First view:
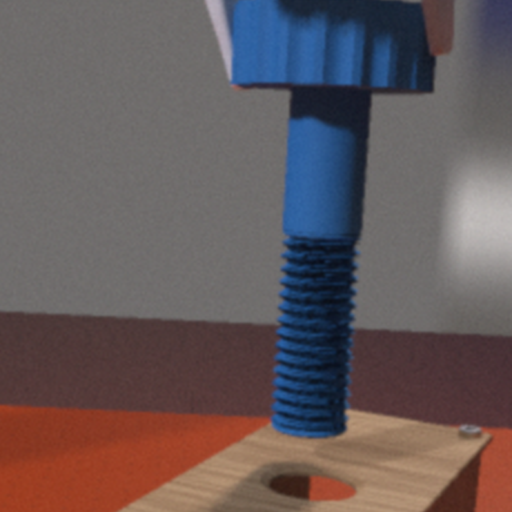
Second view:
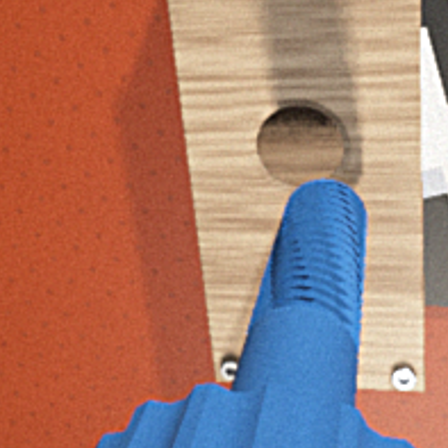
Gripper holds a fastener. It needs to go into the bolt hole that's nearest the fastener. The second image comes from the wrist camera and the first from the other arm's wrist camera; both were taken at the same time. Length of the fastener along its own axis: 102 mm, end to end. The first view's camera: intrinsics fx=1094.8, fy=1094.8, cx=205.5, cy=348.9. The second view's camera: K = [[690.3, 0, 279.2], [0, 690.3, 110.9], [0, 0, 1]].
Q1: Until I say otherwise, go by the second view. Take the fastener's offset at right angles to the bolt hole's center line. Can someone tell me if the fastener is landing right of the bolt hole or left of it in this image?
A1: It's landing right of it.

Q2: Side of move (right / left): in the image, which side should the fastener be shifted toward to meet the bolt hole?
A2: Left

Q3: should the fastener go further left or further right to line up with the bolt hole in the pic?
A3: further left

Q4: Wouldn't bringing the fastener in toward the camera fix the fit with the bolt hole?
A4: Yes

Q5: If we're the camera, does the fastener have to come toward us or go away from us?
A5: toward us

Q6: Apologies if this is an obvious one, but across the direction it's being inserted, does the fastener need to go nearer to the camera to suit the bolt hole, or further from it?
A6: nearer
